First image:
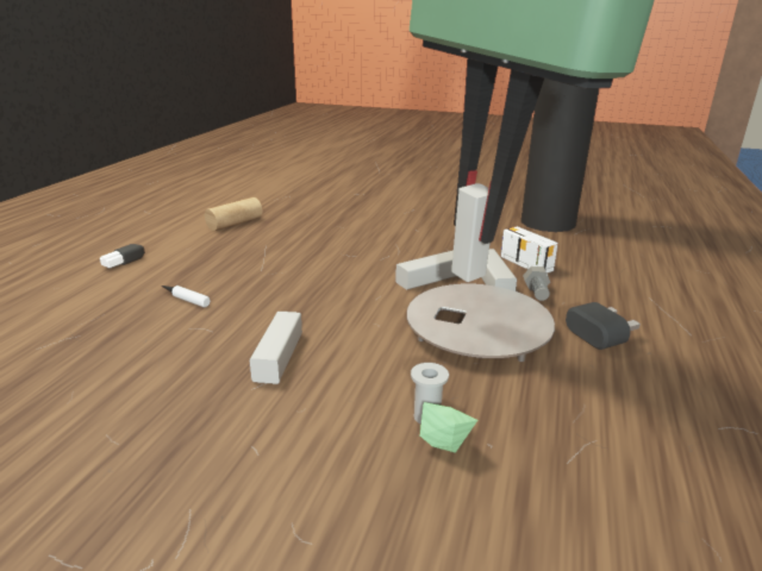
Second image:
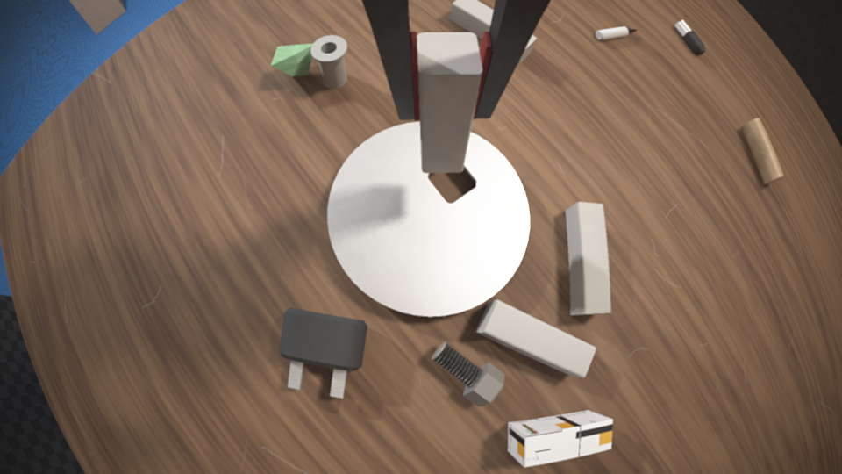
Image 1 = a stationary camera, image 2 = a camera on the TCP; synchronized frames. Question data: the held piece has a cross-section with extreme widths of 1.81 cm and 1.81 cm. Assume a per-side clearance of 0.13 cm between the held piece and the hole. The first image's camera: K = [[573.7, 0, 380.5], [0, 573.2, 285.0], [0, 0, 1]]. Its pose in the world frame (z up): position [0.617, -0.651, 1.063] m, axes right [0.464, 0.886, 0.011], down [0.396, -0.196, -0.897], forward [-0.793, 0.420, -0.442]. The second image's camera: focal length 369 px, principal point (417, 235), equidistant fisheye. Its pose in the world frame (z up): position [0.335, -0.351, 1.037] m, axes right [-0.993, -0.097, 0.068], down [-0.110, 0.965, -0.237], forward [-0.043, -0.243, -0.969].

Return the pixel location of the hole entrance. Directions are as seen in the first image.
(450, 315)

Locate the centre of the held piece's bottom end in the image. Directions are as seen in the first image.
(468, 272)

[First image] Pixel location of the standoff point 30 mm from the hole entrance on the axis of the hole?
(453, 278)

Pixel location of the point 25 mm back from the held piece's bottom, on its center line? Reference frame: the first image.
(472, 241)

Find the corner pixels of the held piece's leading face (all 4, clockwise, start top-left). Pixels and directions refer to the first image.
(450, 270), (469, 263), (486, 274), (467, 282)

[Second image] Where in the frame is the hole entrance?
(452, 179)

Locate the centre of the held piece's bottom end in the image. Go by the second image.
(441, 154)

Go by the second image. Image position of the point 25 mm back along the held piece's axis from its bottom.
(443, 121)

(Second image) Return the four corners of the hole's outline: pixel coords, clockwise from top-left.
(426, 175), (455, 155), (479, 184), (449, 204)

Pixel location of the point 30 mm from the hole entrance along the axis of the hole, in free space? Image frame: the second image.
(463, 155)

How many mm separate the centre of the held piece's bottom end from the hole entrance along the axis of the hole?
38.3 mm

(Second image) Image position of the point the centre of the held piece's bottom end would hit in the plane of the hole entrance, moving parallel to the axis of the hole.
(432, 186)

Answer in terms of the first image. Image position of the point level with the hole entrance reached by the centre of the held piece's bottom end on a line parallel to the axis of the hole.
(464, 320)

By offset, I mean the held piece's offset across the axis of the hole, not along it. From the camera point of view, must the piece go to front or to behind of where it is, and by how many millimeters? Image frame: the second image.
To behind, 7.6 mm

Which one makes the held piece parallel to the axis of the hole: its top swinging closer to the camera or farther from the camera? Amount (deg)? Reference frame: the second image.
1 degree closer

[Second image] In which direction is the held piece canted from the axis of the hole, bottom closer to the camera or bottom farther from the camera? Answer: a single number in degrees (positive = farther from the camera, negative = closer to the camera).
-1

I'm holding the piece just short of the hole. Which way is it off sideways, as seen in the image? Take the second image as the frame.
Left.

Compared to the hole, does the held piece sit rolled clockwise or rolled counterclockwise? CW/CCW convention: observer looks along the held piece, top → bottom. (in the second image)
Clockwise

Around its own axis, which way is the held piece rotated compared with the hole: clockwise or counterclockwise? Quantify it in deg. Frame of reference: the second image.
35 degrees clockwise

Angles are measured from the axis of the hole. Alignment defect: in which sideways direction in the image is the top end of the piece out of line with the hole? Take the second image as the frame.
Left
